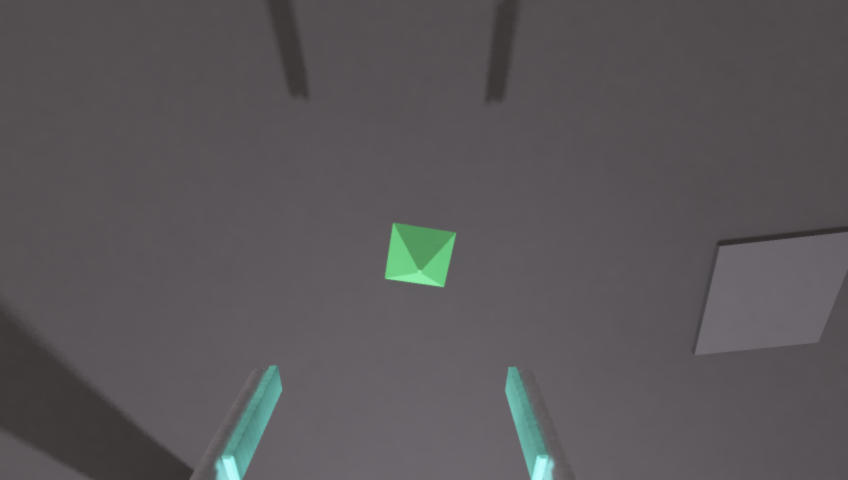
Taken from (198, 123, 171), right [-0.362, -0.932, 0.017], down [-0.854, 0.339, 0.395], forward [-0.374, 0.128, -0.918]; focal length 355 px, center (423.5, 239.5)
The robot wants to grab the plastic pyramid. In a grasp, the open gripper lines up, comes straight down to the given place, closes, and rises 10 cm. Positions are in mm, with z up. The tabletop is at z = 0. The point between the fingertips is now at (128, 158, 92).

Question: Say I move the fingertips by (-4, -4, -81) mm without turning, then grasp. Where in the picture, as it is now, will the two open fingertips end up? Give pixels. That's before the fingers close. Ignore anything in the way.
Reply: (348, 259) and (479, 261)

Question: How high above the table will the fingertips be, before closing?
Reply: 11 mm

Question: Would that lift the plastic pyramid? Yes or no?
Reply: No

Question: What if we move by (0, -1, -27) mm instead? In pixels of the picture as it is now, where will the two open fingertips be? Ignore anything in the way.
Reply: (309, 320) and (491, 321)

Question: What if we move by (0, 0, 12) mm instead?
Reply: (264, 411) and (516, 411)

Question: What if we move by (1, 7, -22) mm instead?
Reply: (283, 335) and (471, 336)

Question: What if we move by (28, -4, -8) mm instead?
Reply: (253, 281) and (488, 283)

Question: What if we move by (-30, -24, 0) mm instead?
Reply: (397, 422) and (605, 422)

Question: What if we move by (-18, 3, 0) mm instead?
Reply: (301, 421) and (512, 422)

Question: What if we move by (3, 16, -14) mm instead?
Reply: (249, 351) and (448, 352)
